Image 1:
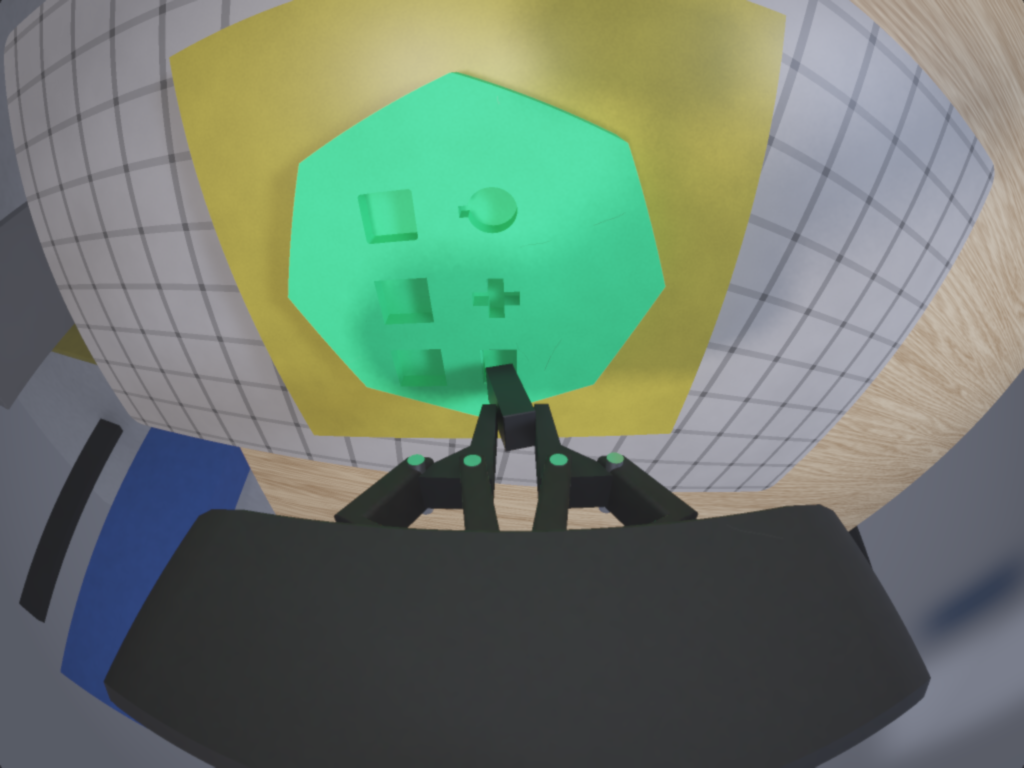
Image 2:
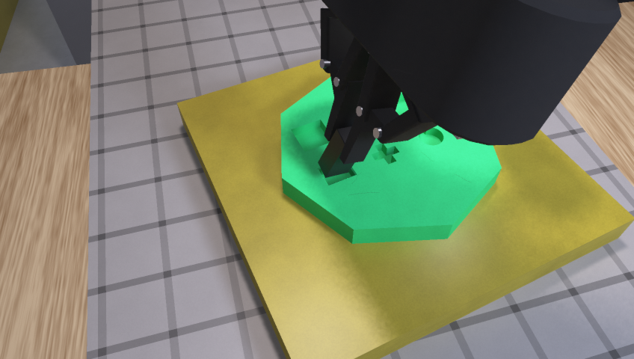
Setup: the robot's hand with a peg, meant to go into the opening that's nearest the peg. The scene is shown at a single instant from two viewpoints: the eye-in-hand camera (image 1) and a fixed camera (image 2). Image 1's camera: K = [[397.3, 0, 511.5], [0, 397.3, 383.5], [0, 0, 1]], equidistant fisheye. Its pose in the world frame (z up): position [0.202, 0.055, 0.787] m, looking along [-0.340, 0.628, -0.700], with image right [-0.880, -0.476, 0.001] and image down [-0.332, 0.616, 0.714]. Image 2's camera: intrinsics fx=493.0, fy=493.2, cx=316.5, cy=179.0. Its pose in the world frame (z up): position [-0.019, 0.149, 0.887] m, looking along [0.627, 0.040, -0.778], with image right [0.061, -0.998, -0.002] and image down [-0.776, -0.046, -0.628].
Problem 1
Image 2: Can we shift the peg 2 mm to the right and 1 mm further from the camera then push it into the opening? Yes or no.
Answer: No. Swing the peg's tail end 18 deg to the left and 6 deg further from the camera, pivoting on its tip. Then make that move, and guide it straight in.
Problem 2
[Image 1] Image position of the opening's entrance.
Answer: (499,367)
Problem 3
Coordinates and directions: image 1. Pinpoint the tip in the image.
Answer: (499,381)
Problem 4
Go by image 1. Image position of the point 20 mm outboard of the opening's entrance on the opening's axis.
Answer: (498,406)
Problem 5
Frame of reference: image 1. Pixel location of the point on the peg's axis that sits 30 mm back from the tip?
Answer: (519,429)
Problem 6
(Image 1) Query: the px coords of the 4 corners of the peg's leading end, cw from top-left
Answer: (485,366), (512,362), (513,395), (488,399)
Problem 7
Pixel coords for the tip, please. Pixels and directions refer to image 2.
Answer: (332,167)
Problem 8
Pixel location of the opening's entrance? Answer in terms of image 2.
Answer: (336,171)
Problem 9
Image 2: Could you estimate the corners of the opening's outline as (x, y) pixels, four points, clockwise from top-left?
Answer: (318,169), (345,159), (355,174), (328,184)
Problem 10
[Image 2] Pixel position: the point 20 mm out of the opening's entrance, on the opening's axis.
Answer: (338,147)
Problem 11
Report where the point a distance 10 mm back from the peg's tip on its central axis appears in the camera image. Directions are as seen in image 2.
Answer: (339,157)
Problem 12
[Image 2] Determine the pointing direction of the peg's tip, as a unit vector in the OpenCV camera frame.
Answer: [-0.30, 0.51, 0.81]
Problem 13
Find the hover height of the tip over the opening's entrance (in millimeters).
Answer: 5 mm
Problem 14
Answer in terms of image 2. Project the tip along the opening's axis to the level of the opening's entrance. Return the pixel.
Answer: (332,173)
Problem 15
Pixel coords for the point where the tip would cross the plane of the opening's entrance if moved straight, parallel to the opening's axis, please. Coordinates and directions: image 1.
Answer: (500,372)
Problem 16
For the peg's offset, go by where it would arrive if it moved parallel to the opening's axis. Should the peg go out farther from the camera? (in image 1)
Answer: No
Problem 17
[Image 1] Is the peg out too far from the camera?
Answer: Yes
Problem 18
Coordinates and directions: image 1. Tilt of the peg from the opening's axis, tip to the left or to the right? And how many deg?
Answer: left, 13 deg
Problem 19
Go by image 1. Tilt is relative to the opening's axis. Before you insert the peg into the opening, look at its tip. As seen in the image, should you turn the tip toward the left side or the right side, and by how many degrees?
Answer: The right side, 13 degrees
